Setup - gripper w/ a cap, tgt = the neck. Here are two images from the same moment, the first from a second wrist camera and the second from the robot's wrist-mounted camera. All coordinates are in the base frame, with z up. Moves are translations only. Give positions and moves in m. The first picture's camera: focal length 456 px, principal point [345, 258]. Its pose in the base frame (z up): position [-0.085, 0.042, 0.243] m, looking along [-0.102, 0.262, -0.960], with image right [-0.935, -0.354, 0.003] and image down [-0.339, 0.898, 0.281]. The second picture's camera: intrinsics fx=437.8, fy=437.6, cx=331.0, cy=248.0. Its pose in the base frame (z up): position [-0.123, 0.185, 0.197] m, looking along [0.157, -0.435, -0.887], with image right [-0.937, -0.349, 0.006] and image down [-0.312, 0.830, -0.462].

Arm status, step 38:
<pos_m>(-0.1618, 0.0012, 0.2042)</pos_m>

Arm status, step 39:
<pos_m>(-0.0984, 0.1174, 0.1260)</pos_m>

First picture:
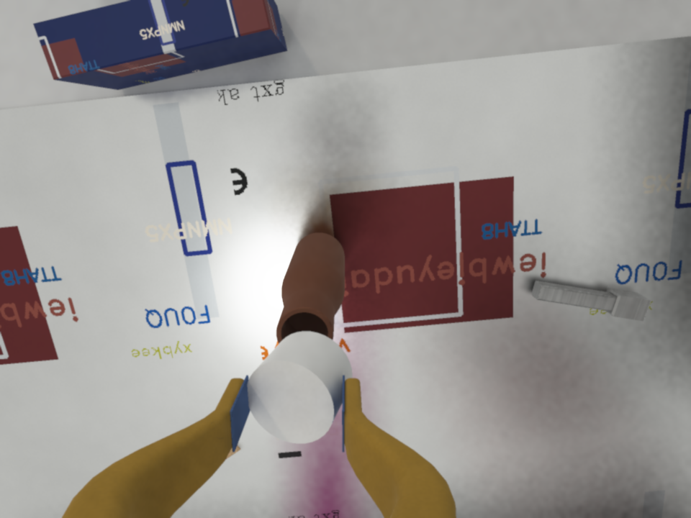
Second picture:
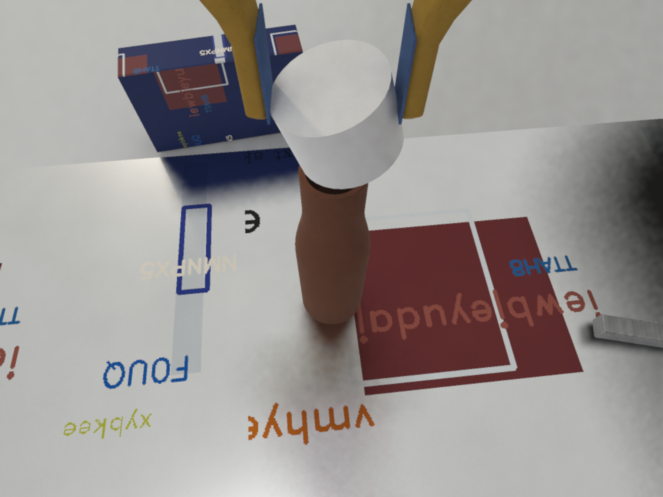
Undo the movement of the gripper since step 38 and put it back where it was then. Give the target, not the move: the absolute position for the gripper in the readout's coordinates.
(-0.1618, 0.0012, 0.2042)
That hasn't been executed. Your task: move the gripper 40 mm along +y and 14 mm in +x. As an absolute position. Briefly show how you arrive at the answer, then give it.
Now at (-0.0984, 0.1174, 0.1260)
Move by (0.0140, 0.0400, 0.0000)
x: -0.0984 + 0.0140 = -0.0844
y: 0.1174 + 0.0400 = 0.1574
z: 0.1260 + 0.0000 = 0.1260
So: (-0.0844, 0.1574, 0.1260)
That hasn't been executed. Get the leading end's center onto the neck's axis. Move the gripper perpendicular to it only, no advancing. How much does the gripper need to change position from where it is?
(0.0050, -0.0028, 0.0000)
